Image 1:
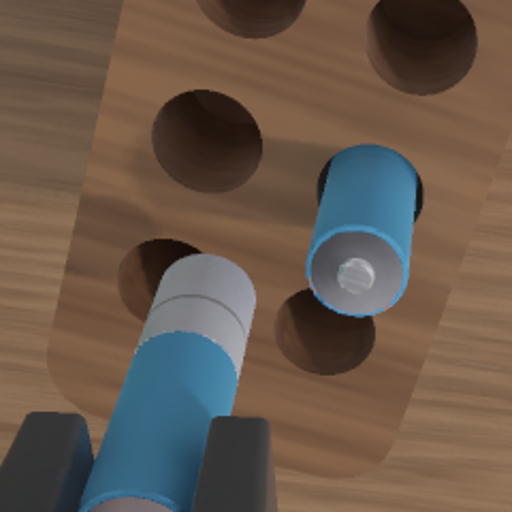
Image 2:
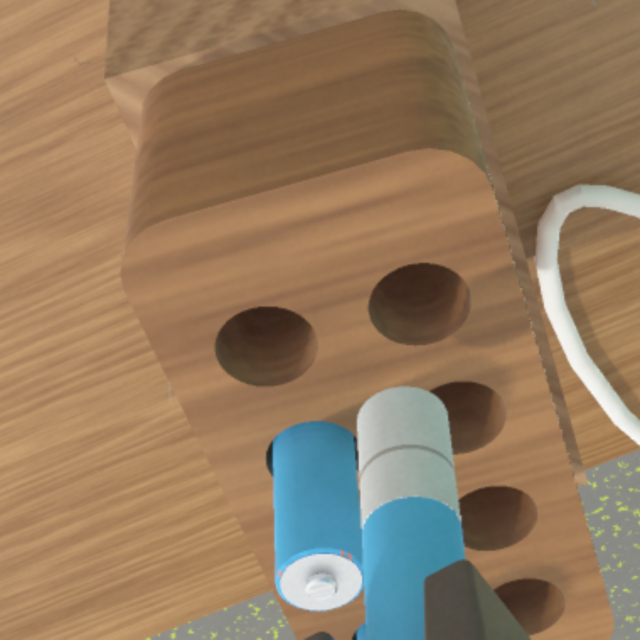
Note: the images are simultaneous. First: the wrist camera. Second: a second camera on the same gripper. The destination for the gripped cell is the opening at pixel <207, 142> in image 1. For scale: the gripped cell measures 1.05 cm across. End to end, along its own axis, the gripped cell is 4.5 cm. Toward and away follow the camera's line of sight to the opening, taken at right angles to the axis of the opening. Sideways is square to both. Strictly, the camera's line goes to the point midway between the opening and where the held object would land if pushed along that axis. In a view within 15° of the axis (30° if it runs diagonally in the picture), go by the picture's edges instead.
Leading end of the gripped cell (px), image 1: (208, 295)
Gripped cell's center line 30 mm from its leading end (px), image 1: (163, 447)
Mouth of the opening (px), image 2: (458, 418)
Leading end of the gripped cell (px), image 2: (402, 418)
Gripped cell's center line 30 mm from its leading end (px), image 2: (419, 628)
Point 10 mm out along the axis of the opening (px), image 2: (468, 474)
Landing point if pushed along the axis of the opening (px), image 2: (393, 356)
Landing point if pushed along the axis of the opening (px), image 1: (224, 251)
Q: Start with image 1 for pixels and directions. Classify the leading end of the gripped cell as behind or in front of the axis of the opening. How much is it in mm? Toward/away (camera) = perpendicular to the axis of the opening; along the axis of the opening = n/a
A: Behind, 11.9 mm
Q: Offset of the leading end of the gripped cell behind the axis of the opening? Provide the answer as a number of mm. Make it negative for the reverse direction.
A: 11.9
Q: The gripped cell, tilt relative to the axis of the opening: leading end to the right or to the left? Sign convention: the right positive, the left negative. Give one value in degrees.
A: -2
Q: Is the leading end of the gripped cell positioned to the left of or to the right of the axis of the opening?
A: Right
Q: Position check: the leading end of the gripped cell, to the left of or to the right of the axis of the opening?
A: Right
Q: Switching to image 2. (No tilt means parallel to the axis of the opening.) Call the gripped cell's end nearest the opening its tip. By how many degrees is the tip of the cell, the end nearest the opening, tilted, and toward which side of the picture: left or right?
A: 2° to the right
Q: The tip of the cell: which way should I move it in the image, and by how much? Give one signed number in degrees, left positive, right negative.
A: 2°
